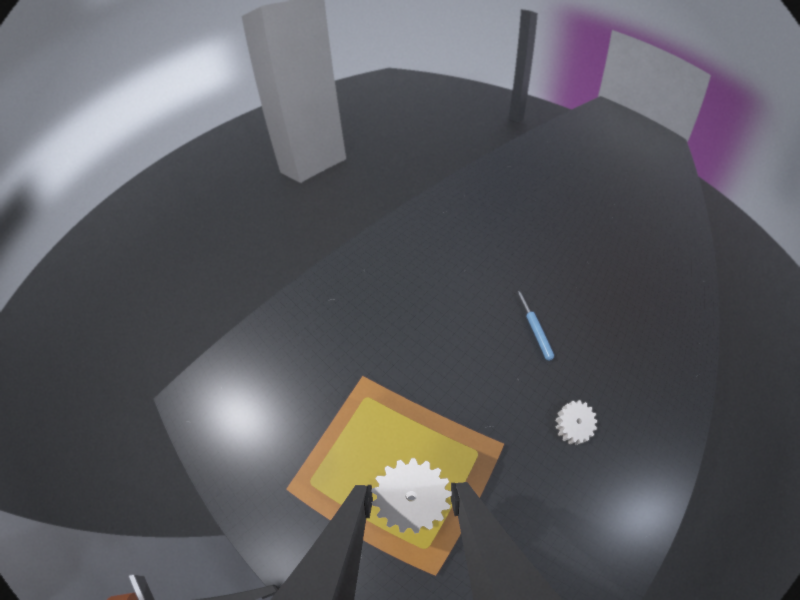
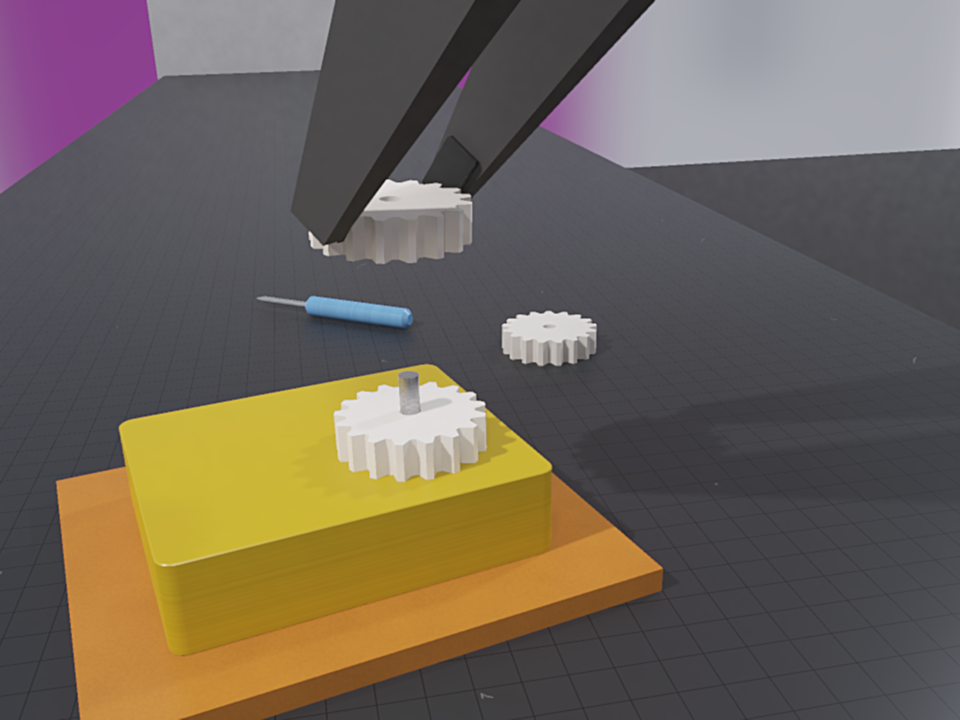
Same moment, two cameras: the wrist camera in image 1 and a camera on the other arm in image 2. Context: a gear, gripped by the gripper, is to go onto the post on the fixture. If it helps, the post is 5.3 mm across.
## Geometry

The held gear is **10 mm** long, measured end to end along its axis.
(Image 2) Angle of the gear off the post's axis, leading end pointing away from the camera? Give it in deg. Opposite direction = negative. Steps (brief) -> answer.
Leading end at (391, 238)
10 mm back along its center line: (390, 198)
If it were straight, that would be at (388, 198)
The difference has a component of 0.4 px closer to the camera
At about 0.84 px/mm, that's 0.4 / 0.84 = 0.5 mm
Its rear end leans asin(0.5 / 10) = 3° that way, so its leading end points farther from the camera
Answer: 3

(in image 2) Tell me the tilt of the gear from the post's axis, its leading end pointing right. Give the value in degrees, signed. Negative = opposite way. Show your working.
Leading end at (391, 238)
10 mm back along its center line: (390, 198)
If it were straight, that would be at (388, 198)
The difference has a component of 1.5 px right
At about 4.16 px/mm, that's 1.5 / 4.16 = 0.4 mm
Its rear end leans asin(0.4 / 10) = 2° that way, so its leading end points left
Answer: -2

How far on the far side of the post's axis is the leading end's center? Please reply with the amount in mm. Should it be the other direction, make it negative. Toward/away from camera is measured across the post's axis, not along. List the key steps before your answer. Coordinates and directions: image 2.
Leading end at (391, 238), post at (408, 374)
Gap along the axis ≈ 35.4 mm
Pushed straight on, it lands at (398, 372)
Its miss has a component of 3.1 px farther from the camera
Scale that way ≈ 1.45 px/mm
Offset = 3.1 / 1.45 = 2.1 mm
Answer: 2.1
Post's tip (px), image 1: (411, 499)
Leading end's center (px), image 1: (411, 495)
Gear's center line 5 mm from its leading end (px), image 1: (411, 495)
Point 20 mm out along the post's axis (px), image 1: (411, 500)
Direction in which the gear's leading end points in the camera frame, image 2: [-0.02, 0.91, 0.40]
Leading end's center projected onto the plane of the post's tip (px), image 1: (411, 494)
